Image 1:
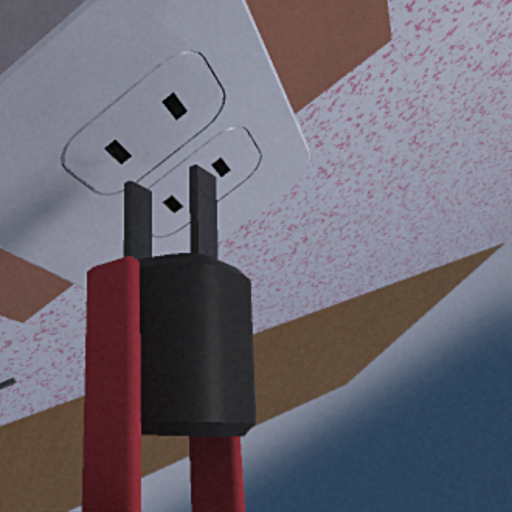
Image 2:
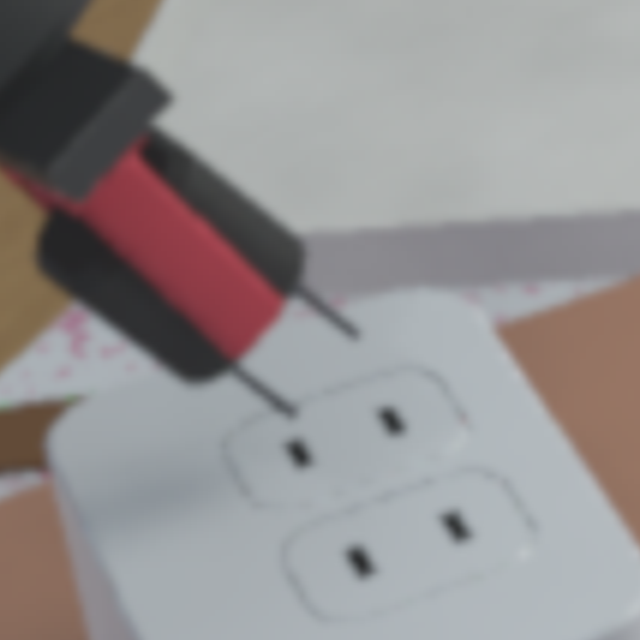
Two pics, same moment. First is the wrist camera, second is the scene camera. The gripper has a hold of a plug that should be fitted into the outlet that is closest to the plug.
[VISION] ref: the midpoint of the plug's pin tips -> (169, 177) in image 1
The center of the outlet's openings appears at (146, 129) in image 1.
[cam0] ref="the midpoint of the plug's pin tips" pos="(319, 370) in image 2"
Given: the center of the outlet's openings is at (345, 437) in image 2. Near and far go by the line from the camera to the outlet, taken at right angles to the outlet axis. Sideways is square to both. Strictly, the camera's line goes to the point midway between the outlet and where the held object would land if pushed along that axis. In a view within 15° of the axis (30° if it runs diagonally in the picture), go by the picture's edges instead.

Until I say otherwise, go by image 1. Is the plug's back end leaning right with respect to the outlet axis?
no
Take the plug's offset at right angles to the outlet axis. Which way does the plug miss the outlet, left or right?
left
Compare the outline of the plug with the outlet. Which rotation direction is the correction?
Clockwise
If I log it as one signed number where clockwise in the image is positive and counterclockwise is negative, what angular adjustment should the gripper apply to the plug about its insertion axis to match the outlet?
12°
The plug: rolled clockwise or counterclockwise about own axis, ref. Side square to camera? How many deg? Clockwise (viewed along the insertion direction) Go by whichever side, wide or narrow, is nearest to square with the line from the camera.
counterclockwise, 32 degrees
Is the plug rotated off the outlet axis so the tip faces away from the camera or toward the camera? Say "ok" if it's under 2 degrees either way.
toward
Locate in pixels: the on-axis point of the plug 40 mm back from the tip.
(171, 423)
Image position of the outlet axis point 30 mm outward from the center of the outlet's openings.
(240, 259)
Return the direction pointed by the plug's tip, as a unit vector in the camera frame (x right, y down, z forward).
[0.02, -0.97, 0.26]
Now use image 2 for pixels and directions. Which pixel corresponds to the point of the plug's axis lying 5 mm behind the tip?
(293, 350)
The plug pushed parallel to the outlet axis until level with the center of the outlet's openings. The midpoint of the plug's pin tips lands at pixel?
(333, 439)
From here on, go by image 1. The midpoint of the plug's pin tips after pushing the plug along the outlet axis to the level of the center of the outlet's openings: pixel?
(138, 134)
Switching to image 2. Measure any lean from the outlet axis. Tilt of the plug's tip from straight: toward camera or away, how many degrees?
Away, 9°
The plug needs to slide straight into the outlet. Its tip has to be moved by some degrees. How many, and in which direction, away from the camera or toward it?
9 degrees, toward the camera.
